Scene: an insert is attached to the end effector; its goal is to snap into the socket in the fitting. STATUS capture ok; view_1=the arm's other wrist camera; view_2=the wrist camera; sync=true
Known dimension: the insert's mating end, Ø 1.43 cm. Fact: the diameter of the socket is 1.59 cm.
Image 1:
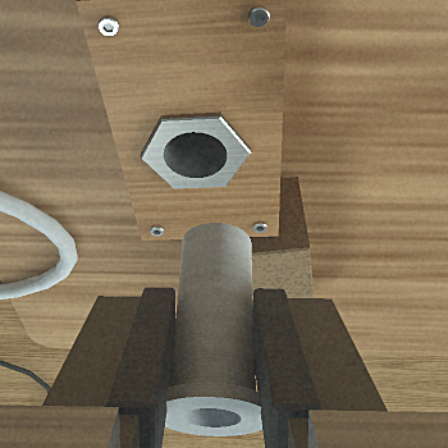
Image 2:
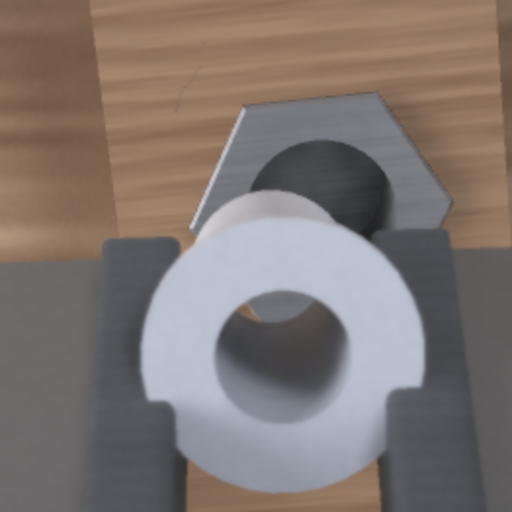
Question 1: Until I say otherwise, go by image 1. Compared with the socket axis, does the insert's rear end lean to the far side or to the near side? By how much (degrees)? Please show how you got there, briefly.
If it were straight, the insert would be seen about 54° from end-on
It's seen about 56° from end-on
Its rear end leans 56 - 54 = 2° to the far side, so its tip points to the near side
Answer: 2 degrees to the far side

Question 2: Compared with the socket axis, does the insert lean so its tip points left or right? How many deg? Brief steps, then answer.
Tip at [216, 243]
30 mm back along its center line: [212, 398]
If it were straight, that would be at [216, 396]
The difference has a component of 4.1 px left
At about 6.13 px/mm, that's 4.1 / 6.13 = 0.7 mm
Its rear end leans asin(0.7 / 30) = 1° that way, so its tip points right
Answer: 1 degree right

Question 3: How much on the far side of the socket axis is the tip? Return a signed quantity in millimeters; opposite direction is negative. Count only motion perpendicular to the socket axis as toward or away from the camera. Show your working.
Tip at [216, 243], socket at [195, 156]
Gap along the axis ≈ 26.1 mm
Pushed straight in, it lands at [216, 156]
Its miss has a component of 0.6 px to the near side
Scale that way ≈ 2.89 px/mm
Offset = 0.6 / 2.89 = 0.2 mm
Answer: -0.2

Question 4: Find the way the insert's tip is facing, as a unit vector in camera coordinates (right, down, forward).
[0.04, -0.69, 0.72]

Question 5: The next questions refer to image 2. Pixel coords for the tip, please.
[270, 270]

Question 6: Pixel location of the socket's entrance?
[321, 215]

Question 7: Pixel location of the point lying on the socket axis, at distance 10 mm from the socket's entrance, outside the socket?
[324, 233]

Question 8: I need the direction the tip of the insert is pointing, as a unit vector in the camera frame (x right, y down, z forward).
[-0.01, -0.23, 0.97]

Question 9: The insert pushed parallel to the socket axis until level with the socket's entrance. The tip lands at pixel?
[270, 218]

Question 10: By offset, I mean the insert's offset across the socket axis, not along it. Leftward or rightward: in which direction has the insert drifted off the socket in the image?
Leftward

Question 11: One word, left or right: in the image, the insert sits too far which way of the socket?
left

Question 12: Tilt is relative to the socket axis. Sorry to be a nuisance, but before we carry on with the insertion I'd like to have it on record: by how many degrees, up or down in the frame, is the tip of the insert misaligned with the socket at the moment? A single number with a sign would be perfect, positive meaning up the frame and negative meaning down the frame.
-2°

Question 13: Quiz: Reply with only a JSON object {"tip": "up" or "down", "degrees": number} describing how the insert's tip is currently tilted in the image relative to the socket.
{"tip": "down", "degrees": 2}
